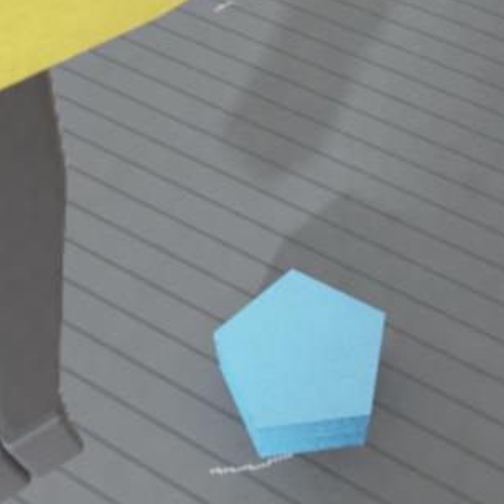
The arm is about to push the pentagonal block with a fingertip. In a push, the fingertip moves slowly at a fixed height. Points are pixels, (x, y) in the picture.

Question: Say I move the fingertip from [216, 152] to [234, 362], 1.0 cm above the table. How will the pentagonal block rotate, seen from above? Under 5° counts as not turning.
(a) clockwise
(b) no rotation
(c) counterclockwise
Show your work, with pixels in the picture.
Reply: In the picture, it goes mostly down.
The center of mass is at [303, 367].
The push's line passes left of the center of mass.
Pushing down, left of the center of mass, turns it counterclockwise.
Answer: c
